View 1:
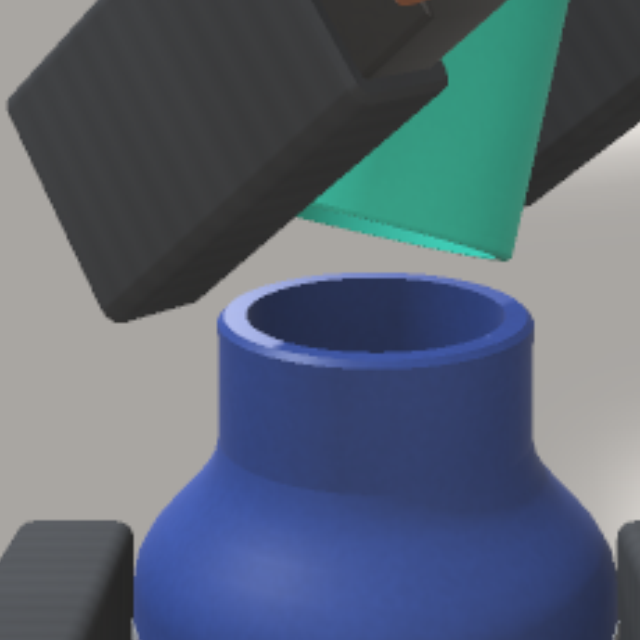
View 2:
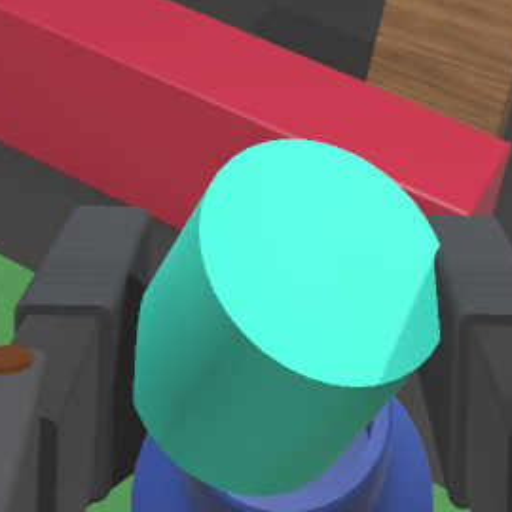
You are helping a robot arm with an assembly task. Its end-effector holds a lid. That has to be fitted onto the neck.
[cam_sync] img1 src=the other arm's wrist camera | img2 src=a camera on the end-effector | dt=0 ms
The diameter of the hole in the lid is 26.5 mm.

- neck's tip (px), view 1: (375, 312)
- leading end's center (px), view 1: (332, 219)
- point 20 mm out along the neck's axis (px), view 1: (375, 72)
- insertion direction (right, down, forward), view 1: [0.00, 0.99, 0.11]
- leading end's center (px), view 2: (243, 368)
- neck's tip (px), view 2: (287, 406)
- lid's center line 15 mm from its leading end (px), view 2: (291, 302)
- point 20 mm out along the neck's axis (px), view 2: (291, 316)
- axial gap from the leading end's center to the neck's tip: 8.9 mm
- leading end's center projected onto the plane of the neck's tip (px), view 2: (242, 406)
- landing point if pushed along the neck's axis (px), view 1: (333, 327)

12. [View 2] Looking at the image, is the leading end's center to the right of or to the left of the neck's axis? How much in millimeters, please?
5.4 mm left

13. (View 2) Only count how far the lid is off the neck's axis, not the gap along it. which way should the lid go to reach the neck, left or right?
right

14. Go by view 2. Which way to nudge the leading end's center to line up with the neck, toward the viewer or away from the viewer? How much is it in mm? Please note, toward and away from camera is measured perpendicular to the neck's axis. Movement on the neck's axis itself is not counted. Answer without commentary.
0.2 mm away

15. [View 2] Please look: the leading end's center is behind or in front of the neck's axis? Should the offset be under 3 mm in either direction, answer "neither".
neither

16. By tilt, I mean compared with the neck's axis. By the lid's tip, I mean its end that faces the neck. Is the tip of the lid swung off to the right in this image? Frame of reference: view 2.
No.

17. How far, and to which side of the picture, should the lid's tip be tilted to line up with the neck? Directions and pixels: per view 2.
21° to the right

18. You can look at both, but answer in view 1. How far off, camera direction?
4.2 mm too close to the camera.

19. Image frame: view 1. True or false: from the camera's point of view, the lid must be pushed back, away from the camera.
True

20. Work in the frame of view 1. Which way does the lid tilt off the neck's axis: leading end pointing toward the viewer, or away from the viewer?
toward

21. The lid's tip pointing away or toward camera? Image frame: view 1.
toward
